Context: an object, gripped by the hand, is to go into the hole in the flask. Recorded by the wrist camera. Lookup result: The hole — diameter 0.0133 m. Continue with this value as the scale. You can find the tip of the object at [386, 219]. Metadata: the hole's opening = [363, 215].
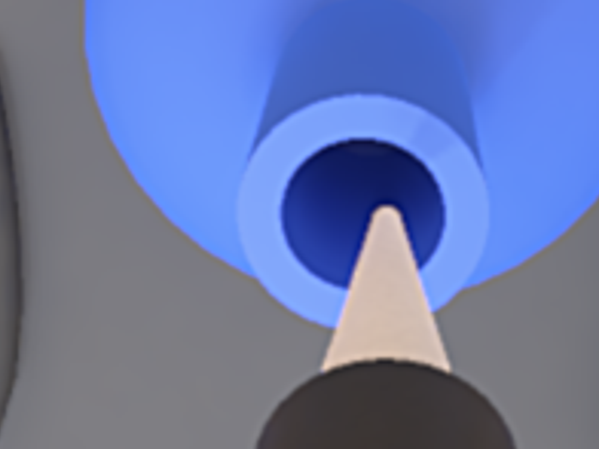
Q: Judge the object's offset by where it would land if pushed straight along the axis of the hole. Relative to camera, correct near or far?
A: Far
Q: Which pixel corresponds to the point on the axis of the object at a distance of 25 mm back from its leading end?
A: [386, 391]
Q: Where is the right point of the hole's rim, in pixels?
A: [446, 218]
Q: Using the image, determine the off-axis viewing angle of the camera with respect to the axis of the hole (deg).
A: 22.5°
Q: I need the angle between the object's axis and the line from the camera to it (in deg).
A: 22.7°
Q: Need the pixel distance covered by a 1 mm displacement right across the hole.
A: 12.5
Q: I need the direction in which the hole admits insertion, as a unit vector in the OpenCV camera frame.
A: [0.00, -0.27, 0.96]
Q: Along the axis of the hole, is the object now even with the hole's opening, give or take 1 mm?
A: no
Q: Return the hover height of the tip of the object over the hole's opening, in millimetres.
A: 7.1 mm
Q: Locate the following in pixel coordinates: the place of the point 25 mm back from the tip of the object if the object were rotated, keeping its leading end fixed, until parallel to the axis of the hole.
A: [384, 390]
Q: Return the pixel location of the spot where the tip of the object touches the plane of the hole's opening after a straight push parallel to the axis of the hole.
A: [387, 184]
